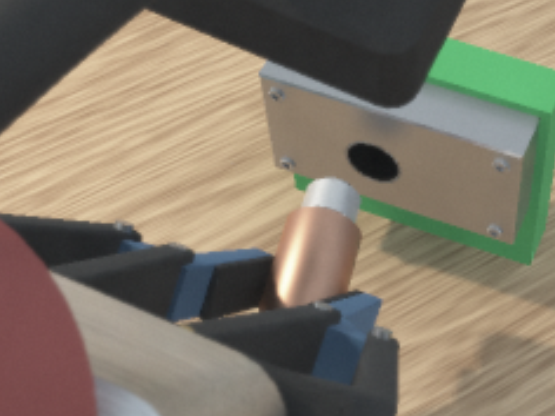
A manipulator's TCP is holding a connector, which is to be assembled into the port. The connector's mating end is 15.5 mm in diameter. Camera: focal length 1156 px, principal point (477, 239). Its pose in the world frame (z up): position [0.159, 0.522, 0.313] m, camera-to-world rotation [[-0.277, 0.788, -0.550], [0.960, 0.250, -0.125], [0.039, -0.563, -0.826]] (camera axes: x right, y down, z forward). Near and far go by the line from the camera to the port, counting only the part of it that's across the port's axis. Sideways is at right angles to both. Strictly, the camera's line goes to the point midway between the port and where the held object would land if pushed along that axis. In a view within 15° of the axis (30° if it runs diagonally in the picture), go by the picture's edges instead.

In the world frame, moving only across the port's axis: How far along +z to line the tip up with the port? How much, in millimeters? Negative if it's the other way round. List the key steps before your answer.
Move right ≈ 5.5 mm, along [0.07, 0.94, -0.33]
Move to the far side ≈ -0.3 mm, along [-0.03, -0.33, -0.94]
z: 5.5 × -0.33 + -0.3 × -0.94 = -1.5 mm
=> -1.5
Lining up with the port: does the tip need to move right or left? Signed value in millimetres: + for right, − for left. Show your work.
Tip at (335, 189), port at (373, 162)
Gap along the axis ≈ 13.8 mm
Pushed straight in, it lands at (355, 153)
Its miss has a component of 19.4 px left
Scale that way ≈ 3.5 px/mm
Offset = 19.4 / 3.5 = 5.5 mm
=> +5.5
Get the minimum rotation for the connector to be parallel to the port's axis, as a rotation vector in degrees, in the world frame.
[0, -1, -11]
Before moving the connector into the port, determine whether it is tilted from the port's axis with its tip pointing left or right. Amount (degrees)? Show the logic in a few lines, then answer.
Tip at (335, 189)
30 mm back along its center line: (309, 278)
If it were straight, that would be at (289, 272)
The difference has a component of 20.7 px right
At about 3.77 px/mm, that's 20.7 / 3.77 = 5.5 mm
Its back end leans asin(5.5 / 30) = 11° that way, so its tip points left
=> left, 11 degrees
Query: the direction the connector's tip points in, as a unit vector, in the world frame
[-0.99, -0.12, 0.01]
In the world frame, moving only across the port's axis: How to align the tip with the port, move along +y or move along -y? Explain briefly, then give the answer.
Move right ≈ 5.5 mm, along [0.07, 0.94, -0.33]
Move to the far side ≈ -0.3 mm, along [-0.03, -0.33, -0.94]
y: 5.5 × 0.94 + -0.3 × -0.33 = 5.3 mm
=> +y
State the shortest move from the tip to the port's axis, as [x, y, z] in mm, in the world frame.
[0.4, 5.3, -1.5]
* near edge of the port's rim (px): (380, 149)
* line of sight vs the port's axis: 56 degrees
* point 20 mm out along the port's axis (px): (344, 215)
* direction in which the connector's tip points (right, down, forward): [0.16, -0.82, 0.55]
